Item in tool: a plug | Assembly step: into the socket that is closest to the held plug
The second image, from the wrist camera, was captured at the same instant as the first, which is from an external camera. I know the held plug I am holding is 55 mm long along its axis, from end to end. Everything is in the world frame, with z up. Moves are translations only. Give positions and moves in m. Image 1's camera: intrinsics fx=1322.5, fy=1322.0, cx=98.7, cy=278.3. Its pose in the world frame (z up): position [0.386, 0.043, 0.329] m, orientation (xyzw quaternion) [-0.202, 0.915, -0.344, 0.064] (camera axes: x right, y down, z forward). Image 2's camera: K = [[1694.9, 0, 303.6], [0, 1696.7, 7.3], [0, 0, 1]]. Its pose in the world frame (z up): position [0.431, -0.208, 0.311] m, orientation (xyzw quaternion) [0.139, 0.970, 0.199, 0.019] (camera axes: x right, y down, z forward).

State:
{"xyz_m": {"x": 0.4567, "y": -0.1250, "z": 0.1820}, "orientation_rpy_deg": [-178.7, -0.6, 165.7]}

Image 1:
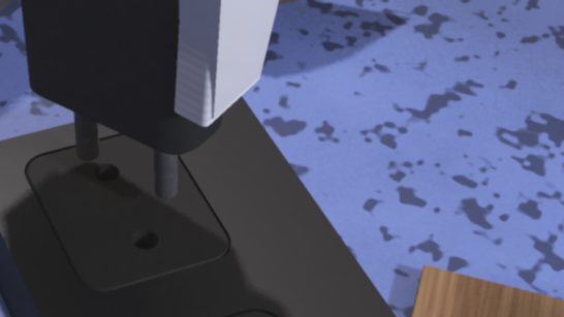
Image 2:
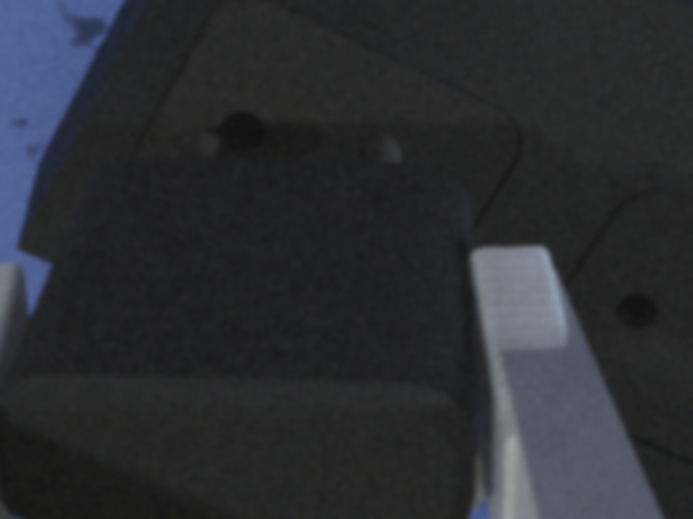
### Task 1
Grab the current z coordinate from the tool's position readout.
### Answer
0.1820

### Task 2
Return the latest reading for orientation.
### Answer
[-178.7, -0.6, 165.7]
